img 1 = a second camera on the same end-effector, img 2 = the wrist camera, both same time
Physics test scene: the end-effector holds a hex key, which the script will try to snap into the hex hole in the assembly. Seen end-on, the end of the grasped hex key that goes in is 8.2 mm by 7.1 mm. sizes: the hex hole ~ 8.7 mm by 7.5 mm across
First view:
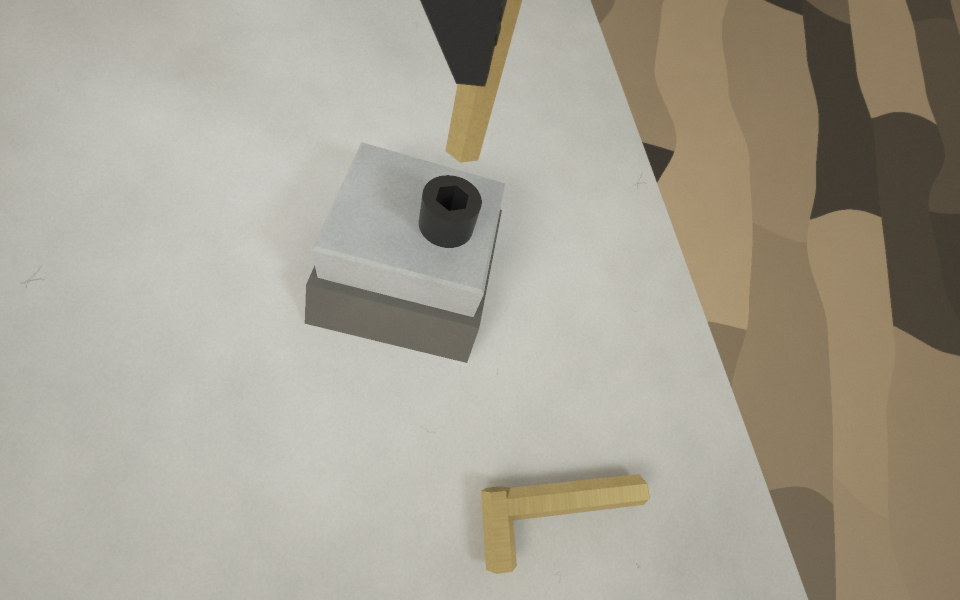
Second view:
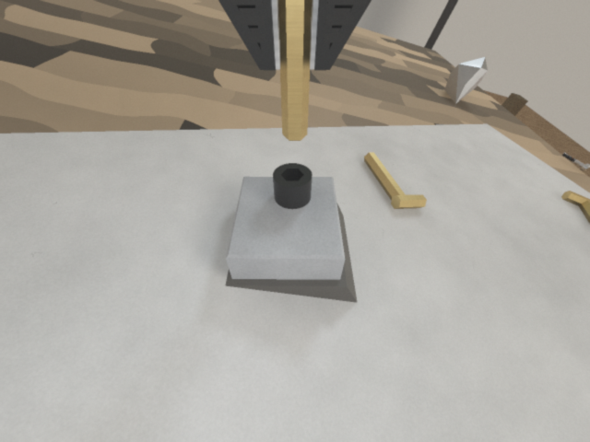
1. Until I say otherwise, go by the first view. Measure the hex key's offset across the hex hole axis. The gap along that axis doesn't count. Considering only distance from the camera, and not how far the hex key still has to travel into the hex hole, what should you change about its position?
Move it farther from the camera
